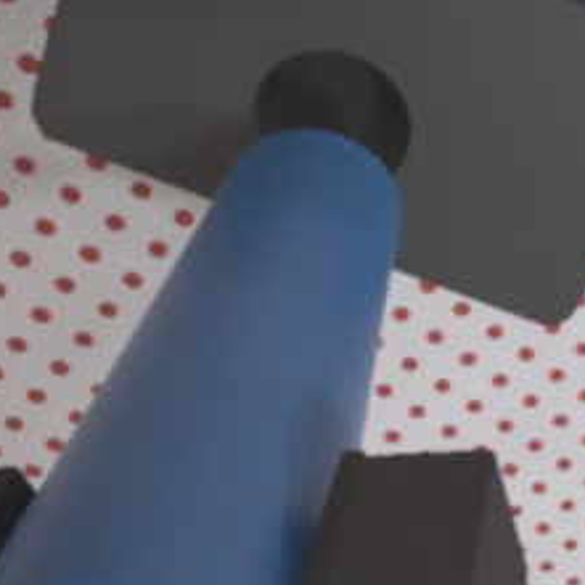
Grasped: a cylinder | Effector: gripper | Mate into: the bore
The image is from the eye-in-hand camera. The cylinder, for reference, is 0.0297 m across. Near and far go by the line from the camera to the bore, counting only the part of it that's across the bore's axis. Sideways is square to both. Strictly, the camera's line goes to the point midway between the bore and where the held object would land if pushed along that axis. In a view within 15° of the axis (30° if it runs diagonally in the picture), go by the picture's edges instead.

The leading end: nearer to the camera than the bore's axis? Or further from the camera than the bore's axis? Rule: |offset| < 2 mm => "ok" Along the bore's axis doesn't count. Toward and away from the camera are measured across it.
Further
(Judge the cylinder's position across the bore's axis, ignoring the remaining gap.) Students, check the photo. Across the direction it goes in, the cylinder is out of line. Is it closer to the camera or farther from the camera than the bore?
Farther
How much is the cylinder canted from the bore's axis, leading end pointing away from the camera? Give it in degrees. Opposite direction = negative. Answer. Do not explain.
1.0
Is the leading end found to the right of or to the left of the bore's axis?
Right
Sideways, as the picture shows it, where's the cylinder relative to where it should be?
Too far right
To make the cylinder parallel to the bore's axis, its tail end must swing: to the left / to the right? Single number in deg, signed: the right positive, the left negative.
-1.4
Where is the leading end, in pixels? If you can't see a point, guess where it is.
(316, 204)
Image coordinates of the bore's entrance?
(332, 125)
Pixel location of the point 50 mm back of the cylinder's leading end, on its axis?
(262, 349)
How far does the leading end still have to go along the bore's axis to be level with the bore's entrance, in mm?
26.2 mm
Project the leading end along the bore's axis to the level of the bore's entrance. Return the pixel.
(338, 152)
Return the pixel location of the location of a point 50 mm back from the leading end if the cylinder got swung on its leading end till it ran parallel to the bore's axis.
(251, 351)
